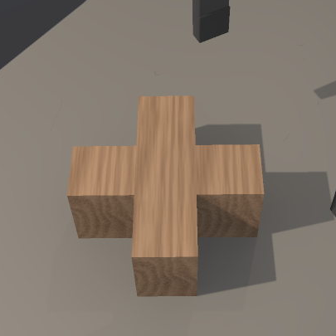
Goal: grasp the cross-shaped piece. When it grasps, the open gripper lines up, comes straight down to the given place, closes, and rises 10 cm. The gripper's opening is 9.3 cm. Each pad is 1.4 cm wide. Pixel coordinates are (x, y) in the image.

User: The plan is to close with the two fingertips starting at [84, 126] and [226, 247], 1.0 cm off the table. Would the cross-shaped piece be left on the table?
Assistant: No
